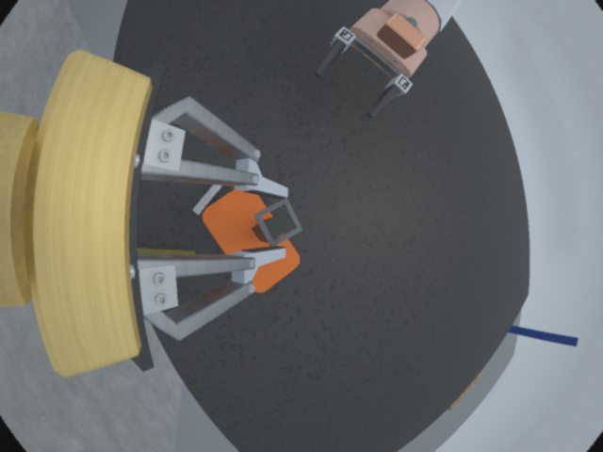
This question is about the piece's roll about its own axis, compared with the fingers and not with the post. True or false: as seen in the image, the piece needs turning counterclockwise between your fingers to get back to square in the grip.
False

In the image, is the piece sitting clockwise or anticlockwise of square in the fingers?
anticlockwise

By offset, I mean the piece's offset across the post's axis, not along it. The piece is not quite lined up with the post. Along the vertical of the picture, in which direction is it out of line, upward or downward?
Upward

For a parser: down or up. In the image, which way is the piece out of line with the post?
up

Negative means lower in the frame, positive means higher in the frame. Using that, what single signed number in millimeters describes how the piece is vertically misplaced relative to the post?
+5 mm

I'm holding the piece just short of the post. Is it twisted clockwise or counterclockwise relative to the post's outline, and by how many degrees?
Clockwise, 6 degrees.

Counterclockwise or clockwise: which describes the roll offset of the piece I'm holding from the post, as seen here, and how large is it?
Clockwise, 6°.

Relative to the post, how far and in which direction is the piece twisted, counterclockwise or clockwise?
It's twisted 6° clockwise.
